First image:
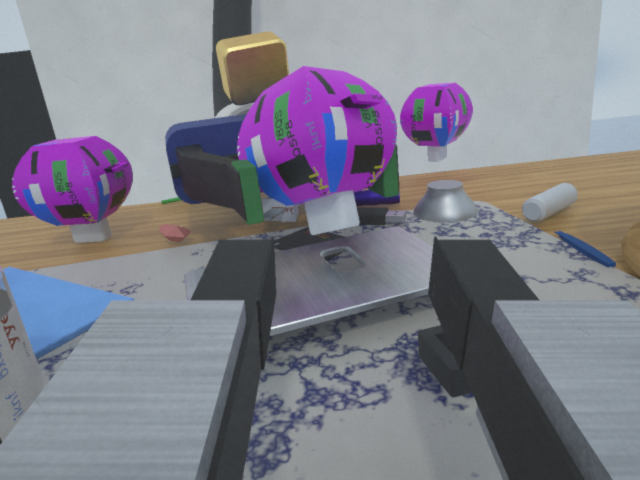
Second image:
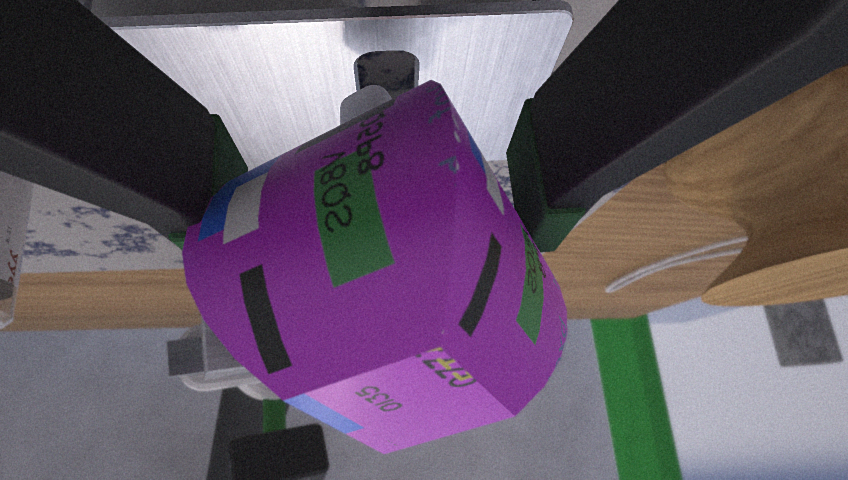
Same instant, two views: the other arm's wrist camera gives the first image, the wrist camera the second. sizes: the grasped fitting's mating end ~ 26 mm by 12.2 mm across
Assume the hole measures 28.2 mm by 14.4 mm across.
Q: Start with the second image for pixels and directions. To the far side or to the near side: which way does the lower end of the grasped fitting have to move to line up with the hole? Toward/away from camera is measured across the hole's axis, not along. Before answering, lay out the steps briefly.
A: The second image: tip at (384, 127), hole at (387, 88)
The first image: tip at (334, 230), hole at (342, 258)
Let g be the gap along the axis, d the offset away from the second image's camera, and s the offset to the right in the second image
s ≈ -1.4 mm
In the second image it looks 9.3 mm out along the axis: 0.83 g + 0.56 d = 9.3
In the first image it looks 13.5 mm out along the axis: 0.92 g - 0.38 d + 0.13 s = 13.5
Solving: g = 13.5 mm, d = -3.4 mm
Final answer: Far side
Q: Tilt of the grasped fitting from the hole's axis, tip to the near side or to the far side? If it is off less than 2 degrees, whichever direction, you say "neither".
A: Far side
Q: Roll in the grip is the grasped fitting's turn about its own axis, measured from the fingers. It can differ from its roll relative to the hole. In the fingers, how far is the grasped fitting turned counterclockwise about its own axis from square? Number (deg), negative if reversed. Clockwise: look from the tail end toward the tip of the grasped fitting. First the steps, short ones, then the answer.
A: Across its tip, its midline runs from (364, 137) to (405, 117)
Square in the fingers, that would run from (361, 128) to (408, 126)
So it's rolled about 28° counterclockwise
Final answer: 28
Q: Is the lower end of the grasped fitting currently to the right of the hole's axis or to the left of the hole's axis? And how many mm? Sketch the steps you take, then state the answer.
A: Tip at (384, 127), hole at (387, 88)
Gap along the axis ≈ 13.5 mm
Pushed straight in, it lands at (381, 80)
Its miss has a component of 5.4 px left
Scale that way ≈ 3.91 px/mm
Offset = 5.4 / 3.91 = 1.4 mm
Final answer: Left, 1.4 mm
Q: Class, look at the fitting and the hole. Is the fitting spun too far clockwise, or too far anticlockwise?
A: anticlockwise
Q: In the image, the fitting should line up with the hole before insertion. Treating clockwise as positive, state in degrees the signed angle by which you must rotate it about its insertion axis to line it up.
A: +28°
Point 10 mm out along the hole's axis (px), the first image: (340, 238)
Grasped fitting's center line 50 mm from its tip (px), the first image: (313, 127)
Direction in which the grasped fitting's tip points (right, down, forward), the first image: [0.20, 0.98, -0.01]
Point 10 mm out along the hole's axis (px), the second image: (389, 121)
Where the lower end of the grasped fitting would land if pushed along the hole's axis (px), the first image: (337, 256)
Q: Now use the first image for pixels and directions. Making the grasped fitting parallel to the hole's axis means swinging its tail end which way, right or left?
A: Right
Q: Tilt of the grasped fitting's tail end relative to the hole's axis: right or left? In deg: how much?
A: Left, 6 degrees
